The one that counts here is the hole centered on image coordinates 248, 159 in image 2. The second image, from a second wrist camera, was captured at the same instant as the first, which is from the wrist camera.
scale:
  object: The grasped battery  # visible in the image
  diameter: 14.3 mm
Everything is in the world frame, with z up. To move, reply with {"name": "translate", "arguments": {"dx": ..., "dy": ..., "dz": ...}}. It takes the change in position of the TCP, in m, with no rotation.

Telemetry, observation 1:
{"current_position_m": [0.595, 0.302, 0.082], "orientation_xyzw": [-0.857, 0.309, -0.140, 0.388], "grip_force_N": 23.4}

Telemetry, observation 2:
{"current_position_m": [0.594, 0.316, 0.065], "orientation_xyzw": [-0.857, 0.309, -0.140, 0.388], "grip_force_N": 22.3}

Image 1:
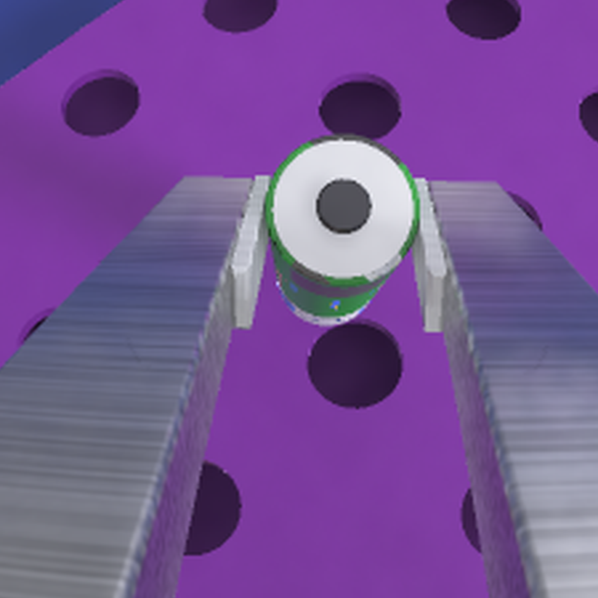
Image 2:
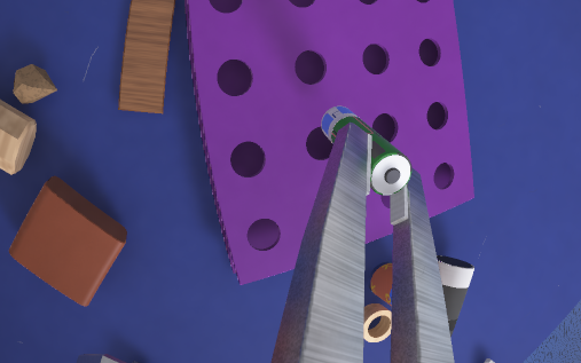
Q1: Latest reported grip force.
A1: 22.3 N

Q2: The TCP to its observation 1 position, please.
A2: {"name": "translate", "arguments": {"dx": 0.001, "dy": -0.014, "dz": 0.017}}

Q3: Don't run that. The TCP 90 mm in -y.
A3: {"name": "translate", "arguments": {"dx": 0.000, "dy": -0.090, "dz": 0.000}}
